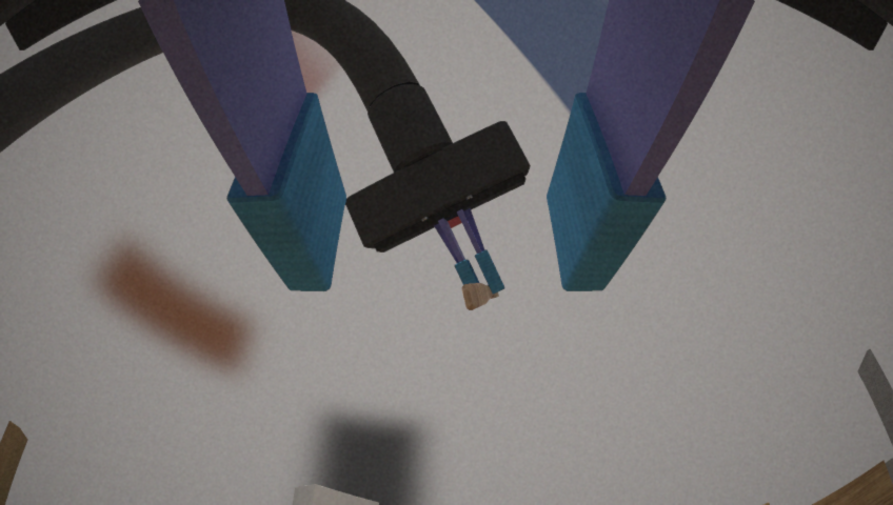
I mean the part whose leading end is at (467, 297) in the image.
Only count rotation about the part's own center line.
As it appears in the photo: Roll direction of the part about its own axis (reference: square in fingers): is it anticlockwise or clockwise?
clockwise
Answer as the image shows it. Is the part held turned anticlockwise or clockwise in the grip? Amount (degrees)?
clockwise, 11.3°
